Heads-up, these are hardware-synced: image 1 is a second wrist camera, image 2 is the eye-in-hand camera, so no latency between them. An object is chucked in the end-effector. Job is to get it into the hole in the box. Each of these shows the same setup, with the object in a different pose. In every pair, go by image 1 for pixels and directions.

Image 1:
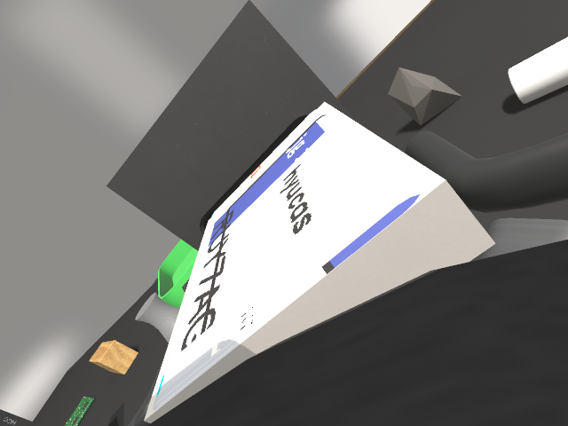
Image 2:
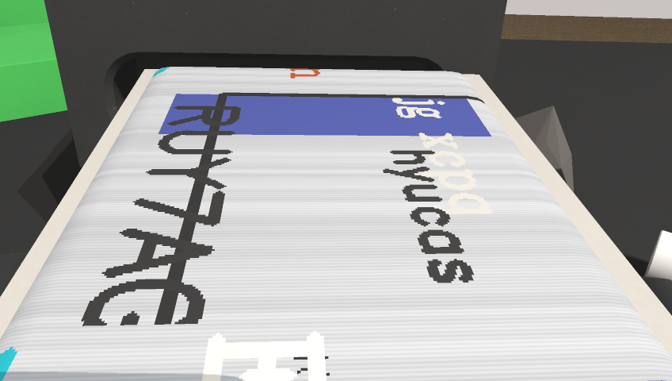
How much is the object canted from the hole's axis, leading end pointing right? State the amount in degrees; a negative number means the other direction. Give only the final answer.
-3

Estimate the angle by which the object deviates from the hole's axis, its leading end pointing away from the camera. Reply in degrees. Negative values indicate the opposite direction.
-1

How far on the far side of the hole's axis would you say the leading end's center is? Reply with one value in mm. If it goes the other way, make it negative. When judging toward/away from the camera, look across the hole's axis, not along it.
-5.7

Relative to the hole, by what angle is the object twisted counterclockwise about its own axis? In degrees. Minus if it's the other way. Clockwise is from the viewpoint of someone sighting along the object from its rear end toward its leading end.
0

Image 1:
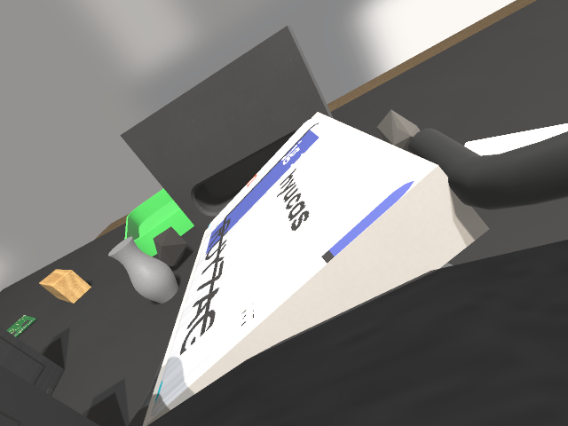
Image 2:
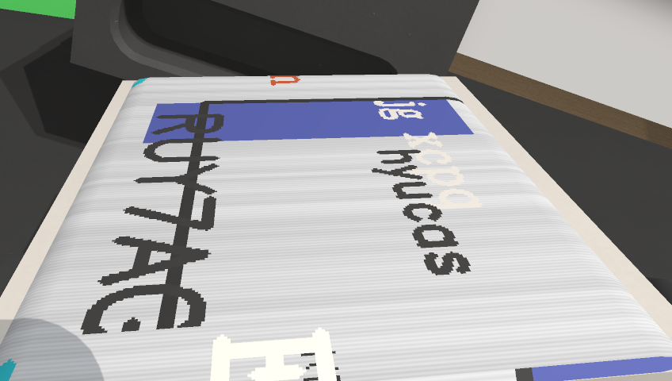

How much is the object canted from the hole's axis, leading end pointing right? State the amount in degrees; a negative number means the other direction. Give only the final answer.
-5

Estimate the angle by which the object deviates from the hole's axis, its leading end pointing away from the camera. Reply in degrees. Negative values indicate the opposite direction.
+7

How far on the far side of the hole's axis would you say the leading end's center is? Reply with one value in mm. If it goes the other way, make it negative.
-8.2

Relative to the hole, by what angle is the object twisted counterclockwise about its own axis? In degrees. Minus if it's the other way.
+17

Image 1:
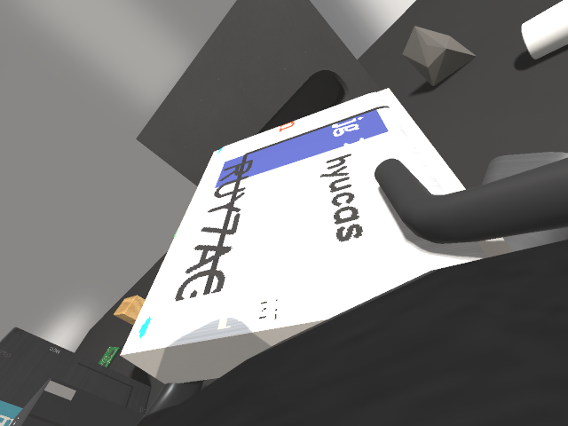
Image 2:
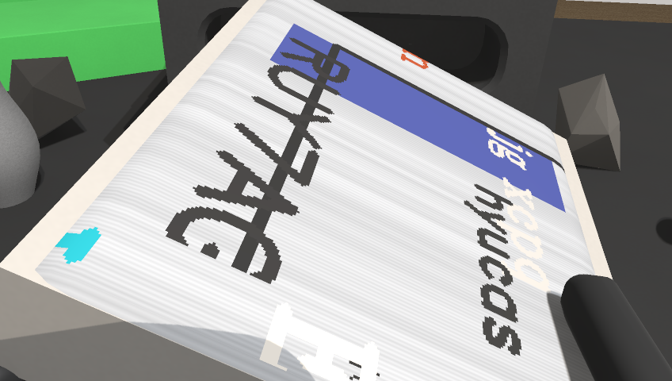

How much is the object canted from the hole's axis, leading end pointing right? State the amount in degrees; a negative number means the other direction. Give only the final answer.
+2

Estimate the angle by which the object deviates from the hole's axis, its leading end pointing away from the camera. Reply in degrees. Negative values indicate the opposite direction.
-9

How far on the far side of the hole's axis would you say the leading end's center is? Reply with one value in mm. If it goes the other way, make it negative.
-7.5

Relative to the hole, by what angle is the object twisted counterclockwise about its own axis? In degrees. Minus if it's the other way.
-24

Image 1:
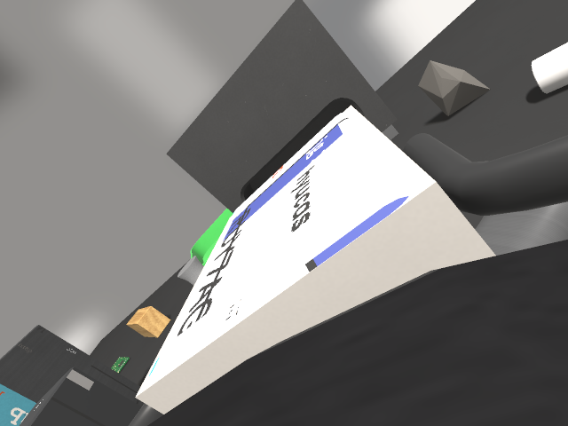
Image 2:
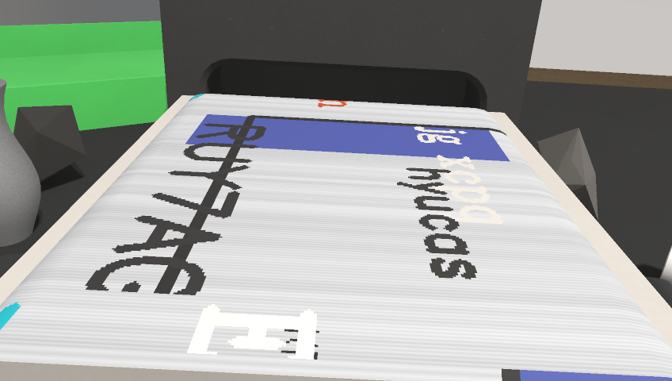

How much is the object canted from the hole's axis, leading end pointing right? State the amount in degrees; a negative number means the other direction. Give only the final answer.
0

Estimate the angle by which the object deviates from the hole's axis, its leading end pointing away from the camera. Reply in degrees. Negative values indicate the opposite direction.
0

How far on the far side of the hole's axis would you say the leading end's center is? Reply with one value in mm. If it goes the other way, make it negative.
+0.5

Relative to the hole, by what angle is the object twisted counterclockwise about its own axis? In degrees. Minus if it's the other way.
0
